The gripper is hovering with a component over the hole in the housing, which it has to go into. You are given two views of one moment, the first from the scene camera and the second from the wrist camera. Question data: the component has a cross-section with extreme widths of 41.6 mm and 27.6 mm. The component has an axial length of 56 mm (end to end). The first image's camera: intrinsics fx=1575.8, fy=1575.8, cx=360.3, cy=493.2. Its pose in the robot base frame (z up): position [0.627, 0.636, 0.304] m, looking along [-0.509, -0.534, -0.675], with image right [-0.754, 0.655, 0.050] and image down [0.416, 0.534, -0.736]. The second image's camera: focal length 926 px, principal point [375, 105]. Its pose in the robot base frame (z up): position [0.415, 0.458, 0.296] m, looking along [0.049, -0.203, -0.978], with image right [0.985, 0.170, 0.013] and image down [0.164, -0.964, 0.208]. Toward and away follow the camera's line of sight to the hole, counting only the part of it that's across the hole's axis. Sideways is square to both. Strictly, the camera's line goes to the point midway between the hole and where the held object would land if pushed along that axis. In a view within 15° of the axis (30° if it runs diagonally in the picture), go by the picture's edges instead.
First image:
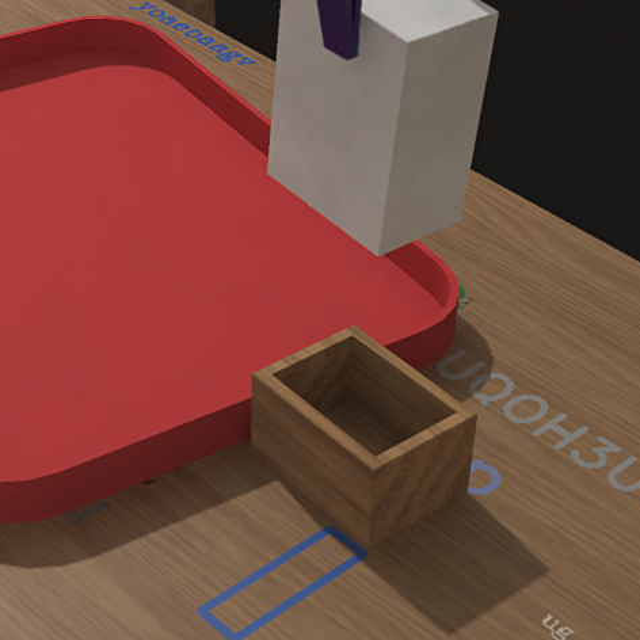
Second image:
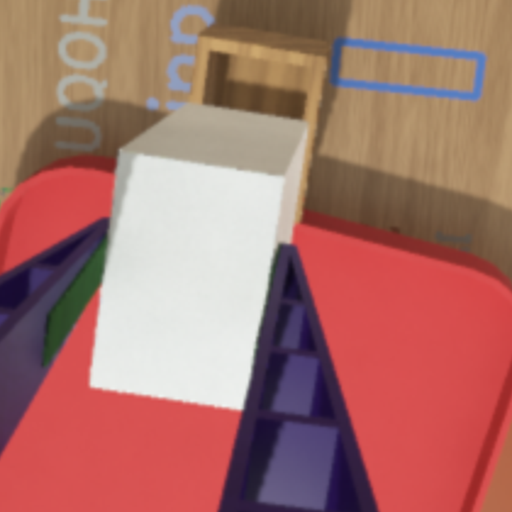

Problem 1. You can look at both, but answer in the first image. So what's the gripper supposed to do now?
Swing the component's back end 4° left, pivoting on its leading end. Shift the component 3.3 mm right and 3.1 mm farther from the camera. Then push it straight in.
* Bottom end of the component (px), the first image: [363, 197]
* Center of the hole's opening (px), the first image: [363, 393]
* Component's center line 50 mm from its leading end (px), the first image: [387, 11]
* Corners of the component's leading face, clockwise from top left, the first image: [267, 173], [349, 142], [460, 221], [377, 257]
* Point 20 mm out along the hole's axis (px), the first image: [367, 335]
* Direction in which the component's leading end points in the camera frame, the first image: [-0.11, 0.71, 0.69]
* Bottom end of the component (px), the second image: [235, 201]
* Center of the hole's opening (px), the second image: [249, 131]
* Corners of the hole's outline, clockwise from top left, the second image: [209, 49], [311, 67], [288, 209], [189, 193]
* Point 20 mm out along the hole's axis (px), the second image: [241, 148]
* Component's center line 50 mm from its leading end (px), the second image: [192, 272]
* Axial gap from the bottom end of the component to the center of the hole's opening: 64.7 mm
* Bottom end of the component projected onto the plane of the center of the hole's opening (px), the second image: [265, 133]
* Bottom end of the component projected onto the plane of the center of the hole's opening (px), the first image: [351, 399]
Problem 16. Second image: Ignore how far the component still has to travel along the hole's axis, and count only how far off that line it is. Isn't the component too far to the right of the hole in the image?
Yes
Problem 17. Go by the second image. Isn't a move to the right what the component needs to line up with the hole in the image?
No
